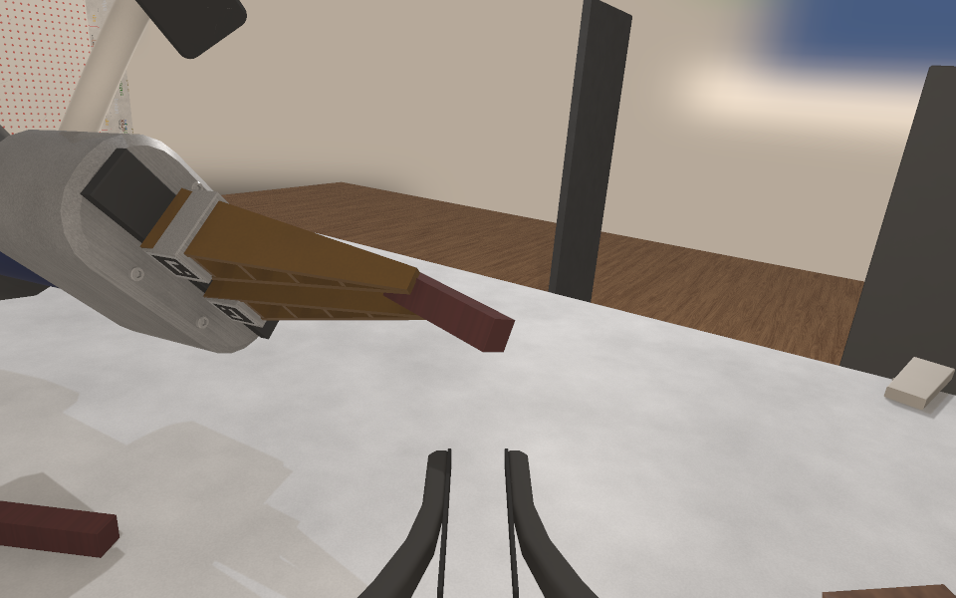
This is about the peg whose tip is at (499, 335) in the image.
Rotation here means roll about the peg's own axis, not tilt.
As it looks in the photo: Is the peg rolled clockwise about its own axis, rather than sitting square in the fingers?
No

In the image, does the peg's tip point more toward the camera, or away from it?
Toward

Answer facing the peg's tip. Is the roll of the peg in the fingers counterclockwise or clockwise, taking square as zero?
Counterclockwise
